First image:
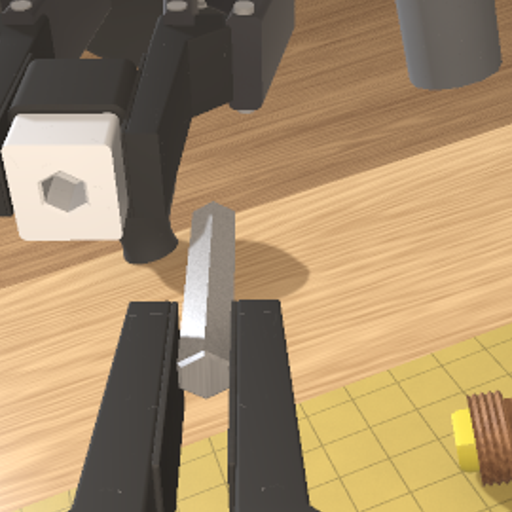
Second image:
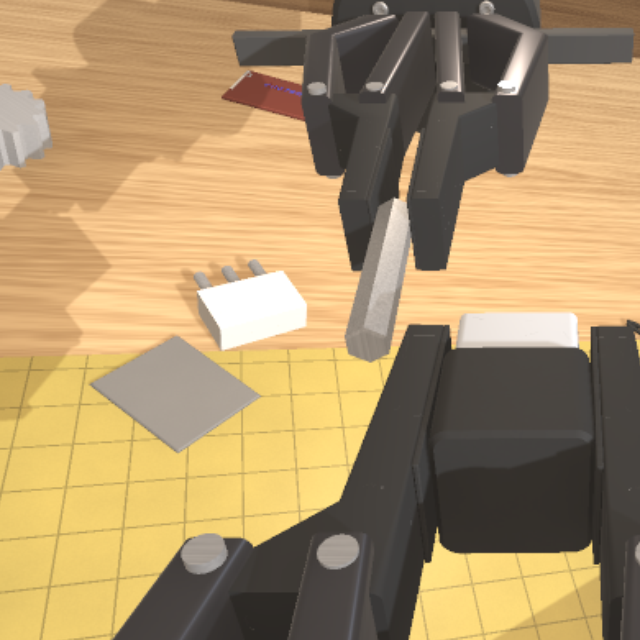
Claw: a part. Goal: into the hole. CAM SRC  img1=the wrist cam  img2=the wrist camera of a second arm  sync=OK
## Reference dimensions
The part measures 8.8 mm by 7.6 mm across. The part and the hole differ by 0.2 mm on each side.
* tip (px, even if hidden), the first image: (214, 221)
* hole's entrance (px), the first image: (63, 194)
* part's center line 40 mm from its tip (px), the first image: (206, 351)
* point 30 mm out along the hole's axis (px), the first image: (33, 297)
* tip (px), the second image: (366, 347)
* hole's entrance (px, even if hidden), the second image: (520, 363)
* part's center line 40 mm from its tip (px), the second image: (393, 227)
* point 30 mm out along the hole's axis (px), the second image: (523, 278)
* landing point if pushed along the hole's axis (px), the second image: (359, 370)
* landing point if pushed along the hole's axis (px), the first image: (215, 198)
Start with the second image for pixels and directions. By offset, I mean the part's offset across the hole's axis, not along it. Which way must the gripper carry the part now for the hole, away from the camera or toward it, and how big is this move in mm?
Toward the camera, 8 mm.
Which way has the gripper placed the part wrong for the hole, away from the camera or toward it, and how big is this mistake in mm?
Away from the camera, 8 mm.
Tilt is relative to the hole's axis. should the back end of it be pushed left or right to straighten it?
right
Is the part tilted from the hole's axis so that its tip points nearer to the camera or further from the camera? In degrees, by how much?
further, 6.5°
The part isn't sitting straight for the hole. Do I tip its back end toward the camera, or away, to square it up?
Away
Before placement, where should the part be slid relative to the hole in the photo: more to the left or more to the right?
It should be slid more to the right.
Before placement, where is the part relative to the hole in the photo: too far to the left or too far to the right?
It's too far to the left.
